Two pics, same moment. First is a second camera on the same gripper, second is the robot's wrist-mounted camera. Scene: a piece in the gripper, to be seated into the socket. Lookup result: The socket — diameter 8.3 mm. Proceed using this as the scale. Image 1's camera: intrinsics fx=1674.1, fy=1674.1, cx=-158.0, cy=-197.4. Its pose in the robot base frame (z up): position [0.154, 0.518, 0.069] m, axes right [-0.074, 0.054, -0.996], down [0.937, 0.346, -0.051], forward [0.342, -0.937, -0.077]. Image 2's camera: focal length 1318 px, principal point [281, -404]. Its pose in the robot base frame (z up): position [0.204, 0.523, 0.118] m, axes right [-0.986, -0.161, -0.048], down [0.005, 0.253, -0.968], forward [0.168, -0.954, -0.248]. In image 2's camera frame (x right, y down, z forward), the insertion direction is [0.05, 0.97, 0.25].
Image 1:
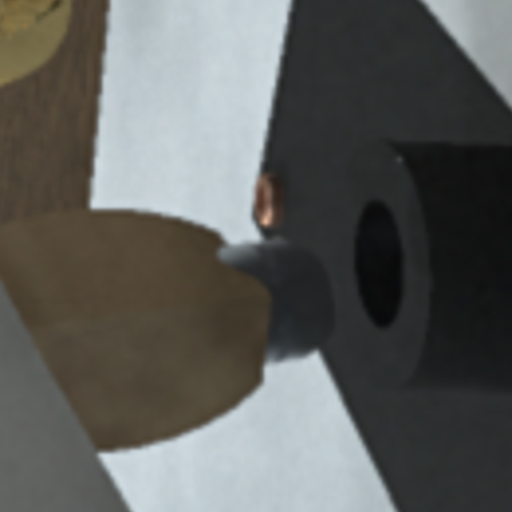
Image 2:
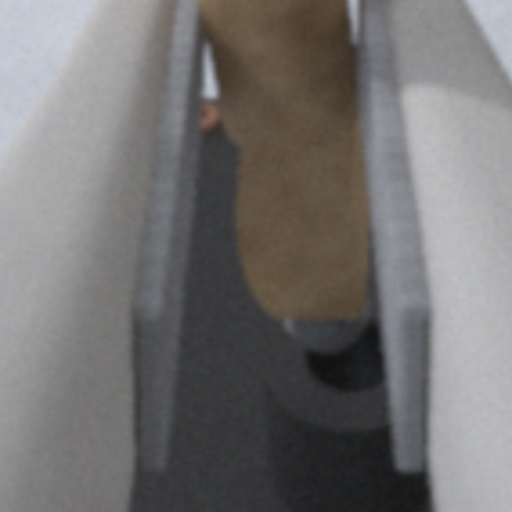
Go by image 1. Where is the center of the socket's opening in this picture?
[378, 263]

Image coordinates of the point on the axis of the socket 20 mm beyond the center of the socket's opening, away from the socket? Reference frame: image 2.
[342, 158]

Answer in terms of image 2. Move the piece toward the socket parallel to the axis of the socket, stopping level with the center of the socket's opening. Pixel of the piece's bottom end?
[330, 365]

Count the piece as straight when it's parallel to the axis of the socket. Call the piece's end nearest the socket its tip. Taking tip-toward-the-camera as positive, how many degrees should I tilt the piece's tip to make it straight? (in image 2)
10 degrees

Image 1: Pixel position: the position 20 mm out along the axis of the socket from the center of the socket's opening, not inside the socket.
[80, 254]

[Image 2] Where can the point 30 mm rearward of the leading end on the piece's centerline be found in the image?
[283, 55]

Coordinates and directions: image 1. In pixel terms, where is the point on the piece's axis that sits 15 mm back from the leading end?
[96, 325]

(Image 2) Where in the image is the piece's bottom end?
[328, 320]

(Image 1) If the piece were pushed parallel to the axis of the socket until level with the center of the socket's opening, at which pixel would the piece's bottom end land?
[381, 297]

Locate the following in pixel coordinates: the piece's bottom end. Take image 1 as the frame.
[311, 295]

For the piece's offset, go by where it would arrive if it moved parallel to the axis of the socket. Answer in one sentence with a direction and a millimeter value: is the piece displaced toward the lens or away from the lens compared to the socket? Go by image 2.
It is displaced 1.2 mm toward the lens.

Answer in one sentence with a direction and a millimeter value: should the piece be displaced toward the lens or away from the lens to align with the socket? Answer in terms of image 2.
It should be displaced 1.2 mm away from the lens.

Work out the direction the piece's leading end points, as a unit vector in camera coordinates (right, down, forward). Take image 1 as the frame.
[0.97, -0.06, 0.22]

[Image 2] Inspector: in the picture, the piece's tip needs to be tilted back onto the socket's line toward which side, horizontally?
Left

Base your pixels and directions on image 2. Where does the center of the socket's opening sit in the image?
[350, 353]
